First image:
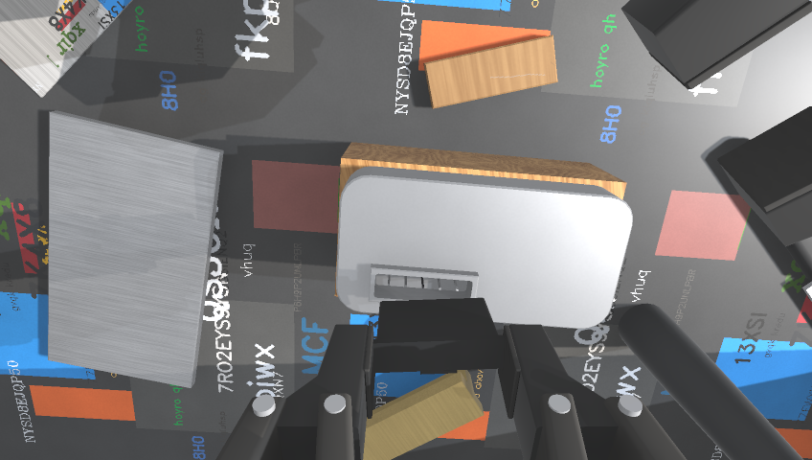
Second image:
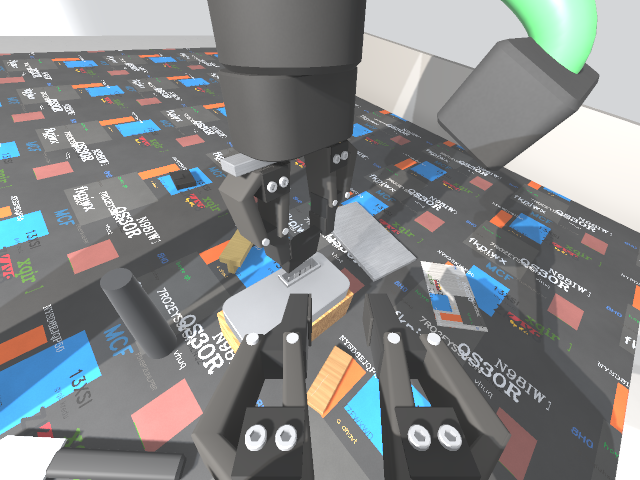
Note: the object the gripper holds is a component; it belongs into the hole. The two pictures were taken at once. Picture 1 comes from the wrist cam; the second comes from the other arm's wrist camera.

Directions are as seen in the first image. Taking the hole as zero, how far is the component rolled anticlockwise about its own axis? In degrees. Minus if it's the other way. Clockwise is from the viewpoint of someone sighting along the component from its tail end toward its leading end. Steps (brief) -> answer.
Across its leading end, its midline runs from (380, 313) to (484, 309)
Matched to the hole, that would run from (380, 307) to (483, 314)
So it's rolled about 7° anticlockwise
Answer: +7

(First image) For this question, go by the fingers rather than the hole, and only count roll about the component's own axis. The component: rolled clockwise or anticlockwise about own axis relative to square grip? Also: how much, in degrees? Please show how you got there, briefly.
Across its leading end, its midline runs from (380, 313) to (484, 309)
Square in the fingers, that would run from (380, 311) to (484, 310)
So it's rolled about 2° anticlockwise
Answer: Anticlockwise, 2°

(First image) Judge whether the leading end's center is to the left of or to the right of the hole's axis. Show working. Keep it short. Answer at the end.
Leading end at (432, 311), hole at (423, 289)
Gap along the axis ≈ 14.8 mm
Pushed straight in, it lands at (429, 290)
Its miss has a component of 6.5 px to the right
Scale that way ≈ 2.89 px/mm
Offset = 6.5 / 2.89 = 2.2 mm
Answer: Right

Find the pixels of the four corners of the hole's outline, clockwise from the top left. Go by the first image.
(375, 273), (473, 281), (469, 304), (373, 297)

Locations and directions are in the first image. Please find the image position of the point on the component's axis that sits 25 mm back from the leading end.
(438, 354)

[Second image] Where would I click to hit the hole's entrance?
(300, 269)

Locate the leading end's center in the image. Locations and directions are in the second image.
(299, 259)

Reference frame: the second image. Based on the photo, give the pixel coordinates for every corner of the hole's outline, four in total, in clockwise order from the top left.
(281, 275), (311, 257), (318, 264), (287, 282)

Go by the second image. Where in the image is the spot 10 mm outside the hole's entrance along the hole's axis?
(301, 262)

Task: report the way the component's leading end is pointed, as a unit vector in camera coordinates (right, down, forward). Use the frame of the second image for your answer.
[-0.15, 0.67, 0.73]

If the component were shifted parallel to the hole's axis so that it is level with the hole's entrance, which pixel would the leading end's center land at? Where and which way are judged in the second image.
(298, 270)
